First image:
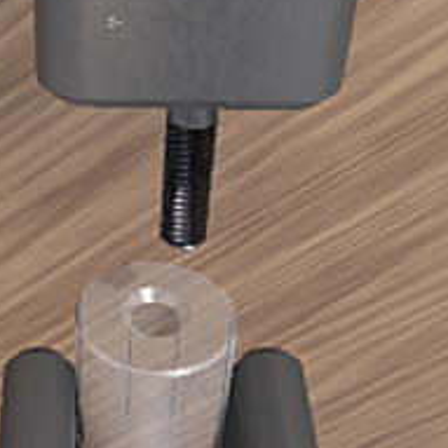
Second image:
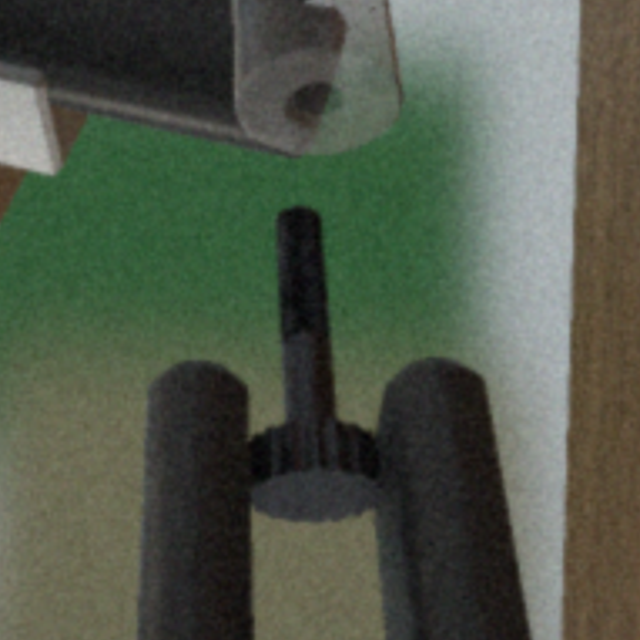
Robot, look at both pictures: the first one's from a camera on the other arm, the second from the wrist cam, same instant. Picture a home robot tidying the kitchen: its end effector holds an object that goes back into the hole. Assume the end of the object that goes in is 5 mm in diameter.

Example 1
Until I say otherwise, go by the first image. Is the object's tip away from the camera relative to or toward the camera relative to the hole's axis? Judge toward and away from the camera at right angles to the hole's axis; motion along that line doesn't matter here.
toward
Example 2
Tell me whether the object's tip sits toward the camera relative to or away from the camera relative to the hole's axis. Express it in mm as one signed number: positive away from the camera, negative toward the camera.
-3
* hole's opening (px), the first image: (155, 311)
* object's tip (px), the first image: (182, 235)
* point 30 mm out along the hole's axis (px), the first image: (169, 77)
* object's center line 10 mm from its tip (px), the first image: (189, 153)
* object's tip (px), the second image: (298, 218)
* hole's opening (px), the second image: (319, 106)
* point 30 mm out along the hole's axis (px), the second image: (340, 359)
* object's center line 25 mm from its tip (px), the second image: (313, 457)
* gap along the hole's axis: 13 mm
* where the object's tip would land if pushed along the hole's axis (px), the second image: (292, 118)
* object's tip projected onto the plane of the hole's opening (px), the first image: (175, 330)
